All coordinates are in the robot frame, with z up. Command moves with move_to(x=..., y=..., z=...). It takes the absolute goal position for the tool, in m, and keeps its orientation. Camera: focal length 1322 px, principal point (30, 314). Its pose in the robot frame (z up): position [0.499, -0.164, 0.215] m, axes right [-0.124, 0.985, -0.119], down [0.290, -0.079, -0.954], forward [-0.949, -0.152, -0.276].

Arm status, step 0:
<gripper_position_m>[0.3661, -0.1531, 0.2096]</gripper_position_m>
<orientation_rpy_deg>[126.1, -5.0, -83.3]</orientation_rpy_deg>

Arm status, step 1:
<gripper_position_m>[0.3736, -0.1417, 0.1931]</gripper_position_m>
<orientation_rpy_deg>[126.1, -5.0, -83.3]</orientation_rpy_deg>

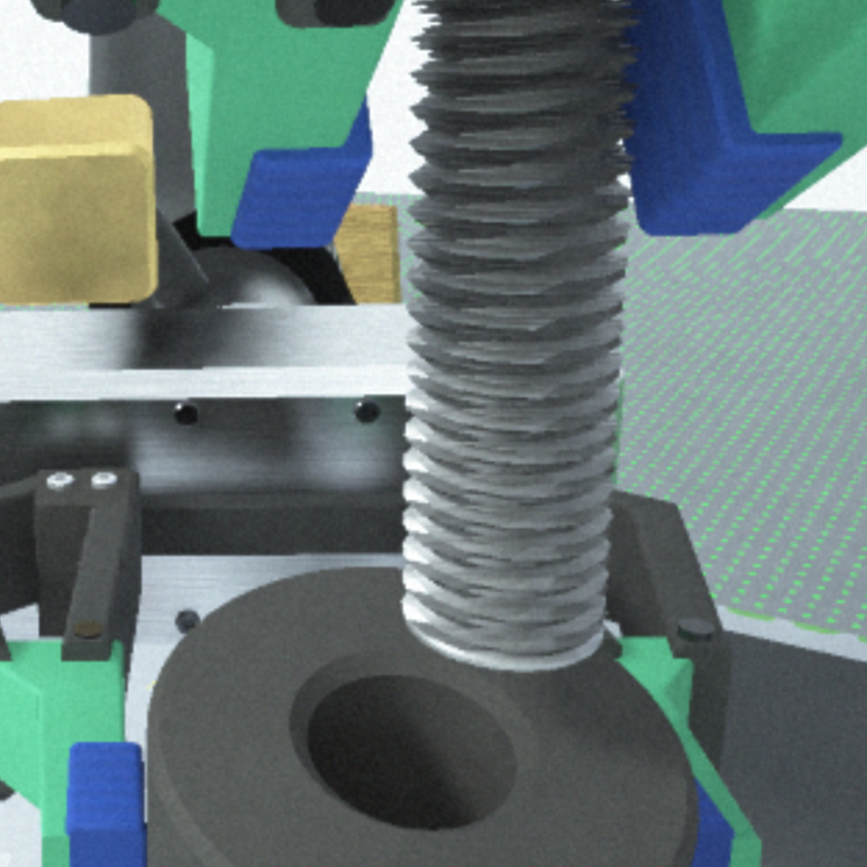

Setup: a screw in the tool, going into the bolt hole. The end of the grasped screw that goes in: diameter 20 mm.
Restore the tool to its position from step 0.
move_to(x=0.3661, y=-0.1531, z=0.2096)
